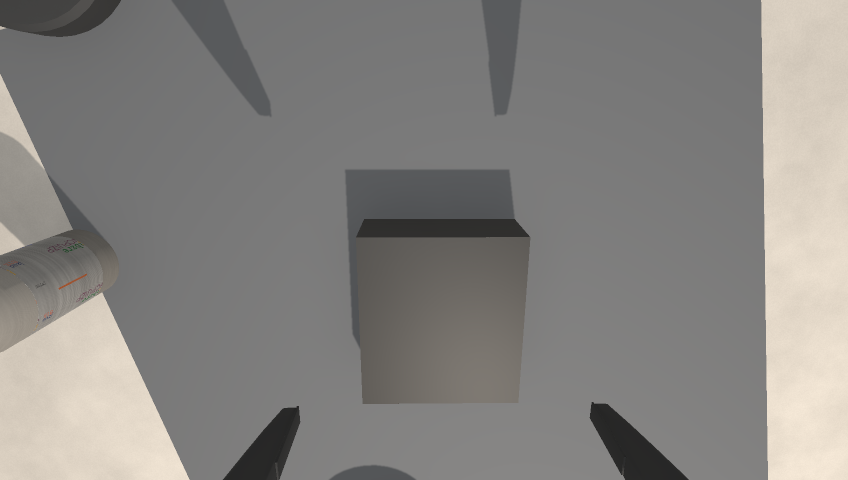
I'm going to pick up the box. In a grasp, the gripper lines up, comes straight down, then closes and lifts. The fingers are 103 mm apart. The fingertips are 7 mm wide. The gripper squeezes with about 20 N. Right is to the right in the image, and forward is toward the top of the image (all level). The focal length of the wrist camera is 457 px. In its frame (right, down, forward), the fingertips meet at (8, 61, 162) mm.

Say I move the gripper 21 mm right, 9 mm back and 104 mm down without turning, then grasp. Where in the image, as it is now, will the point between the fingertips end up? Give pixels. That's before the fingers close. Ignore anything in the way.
(469, 308)

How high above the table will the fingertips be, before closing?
22 mm

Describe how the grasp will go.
A finger hits the box on the way in.

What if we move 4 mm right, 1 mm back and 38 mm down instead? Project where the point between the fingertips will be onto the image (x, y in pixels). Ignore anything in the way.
(448, 356)

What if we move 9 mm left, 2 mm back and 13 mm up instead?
(421, 443)
